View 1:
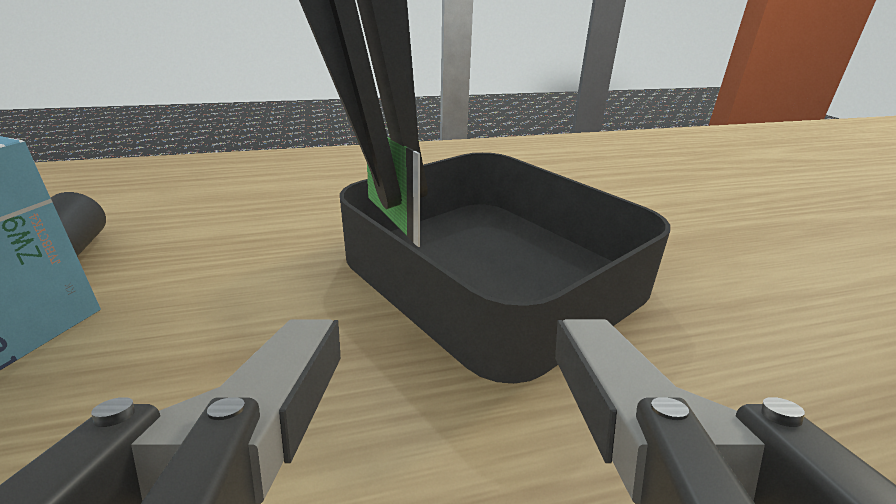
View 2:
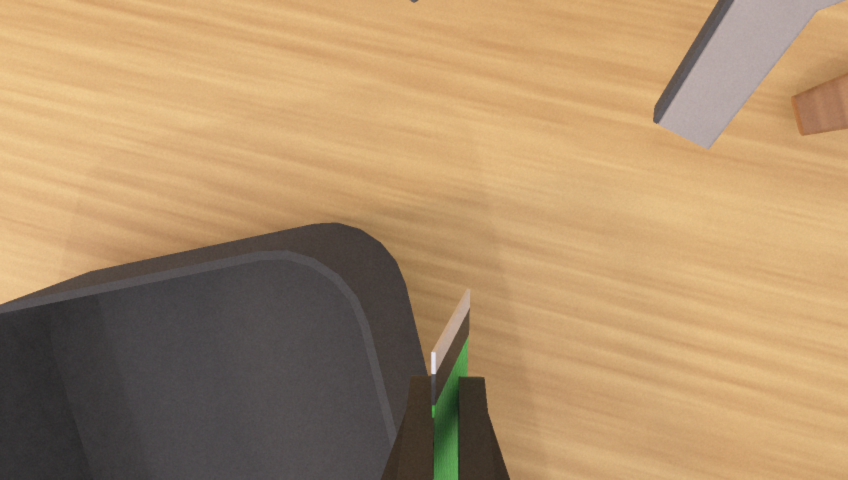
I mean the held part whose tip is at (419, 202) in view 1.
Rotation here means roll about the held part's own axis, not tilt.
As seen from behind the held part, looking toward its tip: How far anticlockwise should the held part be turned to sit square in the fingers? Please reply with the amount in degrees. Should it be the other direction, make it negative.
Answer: -13

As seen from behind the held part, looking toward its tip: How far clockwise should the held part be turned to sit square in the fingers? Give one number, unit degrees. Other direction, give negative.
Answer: +13

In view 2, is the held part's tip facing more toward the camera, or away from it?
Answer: Toward

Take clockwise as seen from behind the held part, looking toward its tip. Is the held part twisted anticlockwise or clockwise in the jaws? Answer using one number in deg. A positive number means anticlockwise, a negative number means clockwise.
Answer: +13
